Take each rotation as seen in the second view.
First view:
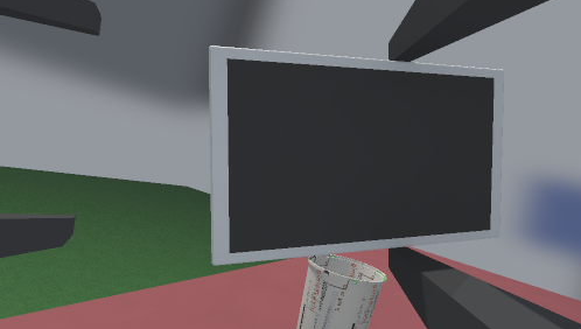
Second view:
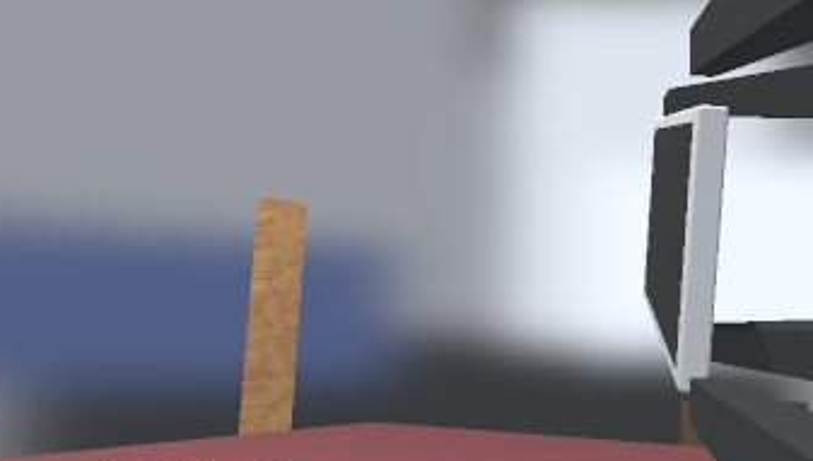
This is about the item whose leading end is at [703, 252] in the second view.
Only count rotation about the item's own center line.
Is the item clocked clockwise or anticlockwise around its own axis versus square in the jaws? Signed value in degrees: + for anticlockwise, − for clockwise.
-3
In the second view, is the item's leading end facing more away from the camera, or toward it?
Toward
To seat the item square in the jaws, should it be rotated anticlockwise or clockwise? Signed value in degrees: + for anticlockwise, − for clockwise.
+3
